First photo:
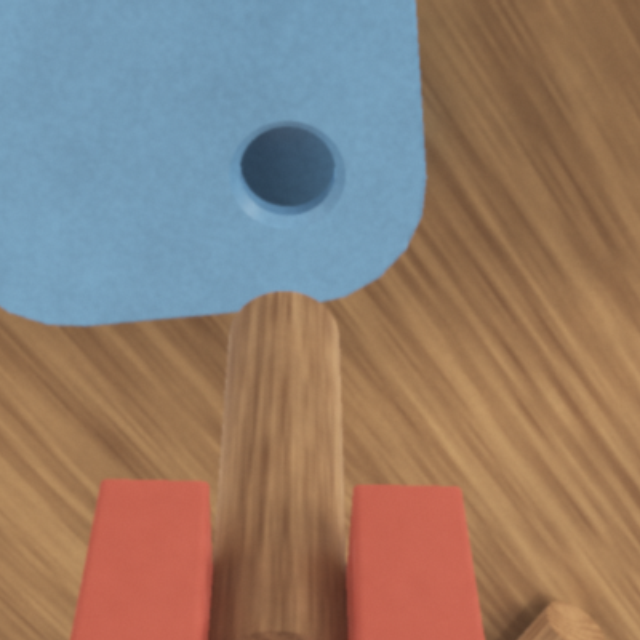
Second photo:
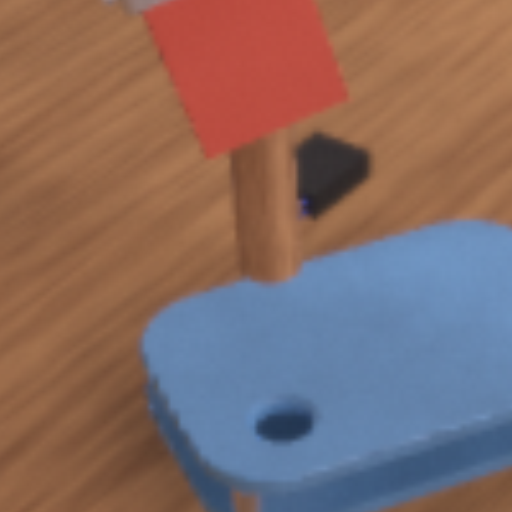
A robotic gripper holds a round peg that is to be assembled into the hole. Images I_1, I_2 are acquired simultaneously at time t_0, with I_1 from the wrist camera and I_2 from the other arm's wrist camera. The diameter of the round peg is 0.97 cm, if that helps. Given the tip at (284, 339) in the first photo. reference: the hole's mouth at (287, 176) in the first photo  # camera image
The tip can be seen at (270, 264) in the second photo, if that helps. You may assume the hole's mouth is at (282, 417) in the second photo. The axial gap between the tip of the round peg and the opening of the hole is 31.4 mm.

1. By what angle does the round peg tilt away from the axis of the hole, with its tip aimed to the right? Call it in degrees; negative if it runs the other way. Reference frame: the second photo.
0
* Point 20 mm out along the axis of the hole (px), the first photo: (285, 273)
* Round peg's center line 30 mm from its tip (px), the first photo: (279, 557)
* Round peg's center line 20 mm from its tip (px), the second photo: (262, 156)
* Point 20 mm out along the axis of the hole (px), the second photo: (275, 322)
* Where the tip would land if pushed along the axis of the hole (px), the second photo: (282, 417)
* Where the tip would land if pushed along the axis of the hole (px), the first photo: (287, 176)
